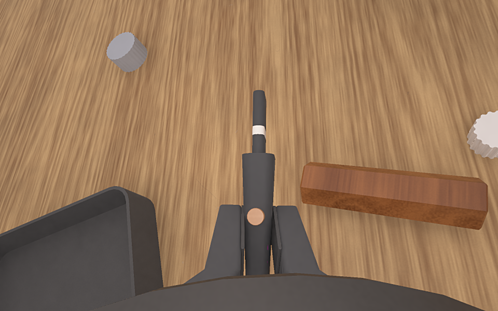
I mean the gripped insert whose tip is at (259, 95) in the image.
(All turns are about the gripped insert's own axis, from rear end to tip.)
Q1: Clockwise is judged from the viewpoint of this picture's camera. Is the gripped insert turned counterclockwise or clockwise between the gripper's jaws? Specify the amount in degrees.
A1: 9° counterclockwise

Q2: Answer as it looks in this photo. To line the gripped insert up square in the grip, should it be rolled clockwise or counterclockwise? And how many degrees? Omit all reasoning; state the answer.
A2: 9° clockwise

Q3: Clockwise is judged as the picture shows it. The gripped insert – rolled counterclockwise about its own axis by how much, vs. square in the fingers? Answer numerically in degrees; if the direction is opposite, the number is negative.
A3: 9
